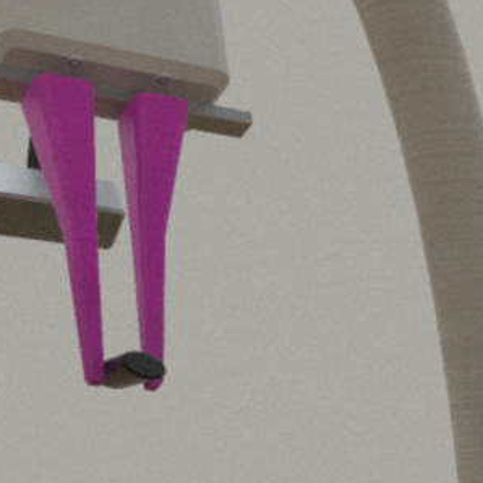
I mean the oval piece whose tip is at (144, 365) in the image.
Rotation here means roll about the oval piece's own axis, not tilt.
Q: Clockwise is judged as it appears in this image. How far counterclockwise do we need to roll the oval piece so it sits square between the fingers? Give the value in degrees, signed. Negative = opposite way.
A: 12

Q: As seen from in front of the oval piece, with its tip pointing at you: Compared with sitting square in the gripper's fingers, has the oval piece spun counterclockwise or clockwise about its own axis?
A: clockwise
